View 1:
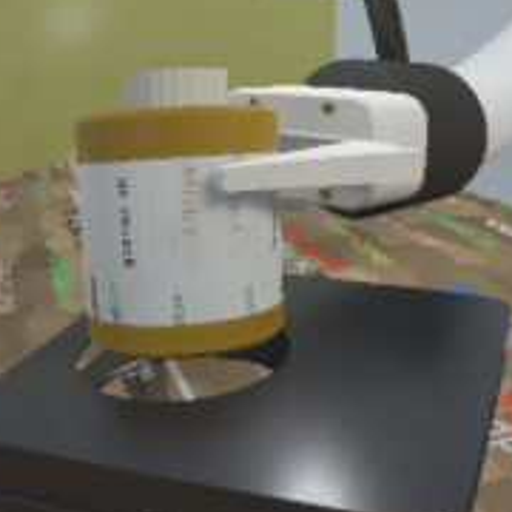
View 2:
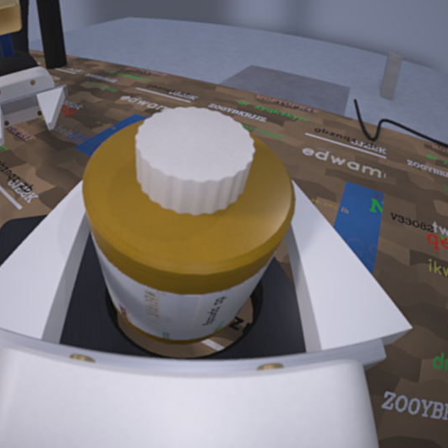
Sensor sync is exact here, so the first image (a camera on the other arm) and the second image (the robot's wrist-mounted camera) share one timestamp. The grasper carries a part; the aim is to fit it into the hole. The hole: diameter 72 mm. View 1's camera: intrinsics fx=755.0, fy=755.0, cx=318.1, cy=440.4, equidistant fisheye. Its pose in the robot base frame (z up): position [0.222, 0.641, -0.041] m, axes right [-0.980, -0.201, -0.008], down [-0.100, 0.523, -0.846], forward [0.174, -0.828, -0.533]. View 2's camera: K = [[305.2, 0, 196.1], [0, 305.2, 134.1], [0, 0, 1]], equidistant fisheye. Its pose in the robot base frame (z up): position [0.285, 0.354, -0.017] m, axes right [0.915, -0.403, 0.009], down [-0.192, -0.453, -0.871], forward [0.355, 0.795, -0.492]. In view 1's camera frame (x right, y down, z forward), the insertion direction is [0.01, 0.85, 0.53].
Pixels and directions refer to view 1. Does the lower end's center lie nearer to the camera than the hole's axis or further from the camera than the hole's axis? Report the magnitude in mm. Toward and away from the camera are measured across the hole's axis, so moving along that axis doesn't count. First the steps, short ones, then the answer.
View 1: lower end at (186, 333), hole at (182, 345)
View 2: lower end at (177, 281), hole at (183, 287)
Let g be the gap along the axis, d the offset away from view 1's camera, and s the offset to the right in view 1
s ≈ 1.8 mm
In view 1 it looks 4.0 mm out along the axis: 0.91 g + 0.41 d = 4.0
In view 2 it looks 3.1 mm out along the axis: 0.53 g - 0.62 d - 0.58 s = 3.1
Solving: g = 5.3 mm, d = -2.1 mm
Answer: Nearer, 2.1 mm
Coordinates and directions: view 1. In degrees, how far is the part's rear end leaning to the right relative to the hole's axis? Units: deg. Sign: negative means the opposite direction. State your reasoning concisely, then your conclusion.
Lower end at (186, 333)
50 mm back along its center line: (178, 180)
If it were straight, that would be at (174, 183)
The difference has a component of 4.3 px to the right
At about 3.25 px/mm, that's 4.3 / 3.25 = 1.3 mm
Its rear end leans asin(1.3 / 50) = 1° that way, so its lower end points to the left
Answer: 1
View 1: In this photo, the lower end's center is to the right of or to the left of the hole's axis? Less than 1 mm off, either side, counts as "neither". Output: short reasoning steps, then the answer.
Lower end at (186, 333), hole at (182, 345)
Gap along the axis ≈ 5.3 mm
Pushed straight in, it lands at (188, 347)
Its miss has a component of 5.4 px to the right
Scale that way ≈ 3.01 px/mm
Offset = 5.4 / 3.01 = 1.8 mm
Answer: Right
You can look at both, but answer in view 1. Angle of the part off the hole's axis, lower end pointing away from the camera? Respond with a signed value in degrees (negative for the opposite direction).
-9
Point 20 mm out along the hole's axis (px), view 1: (177, 289)
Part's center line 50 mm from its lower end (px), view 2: (185, 218)
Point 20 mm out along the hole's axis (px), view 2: (182, 264)
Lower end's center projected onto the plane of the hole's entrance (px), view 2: (178, 287)
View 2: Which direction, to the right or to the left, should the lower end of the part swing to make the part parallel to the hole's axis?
Right
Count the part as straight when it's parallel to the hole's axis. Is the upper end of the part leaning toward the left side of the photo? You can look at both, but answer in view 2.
No
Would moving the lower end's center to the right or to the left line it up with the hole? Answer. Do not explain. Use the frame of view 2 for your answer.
Right
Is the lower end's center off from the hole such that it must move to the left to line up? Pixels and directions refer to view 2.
No
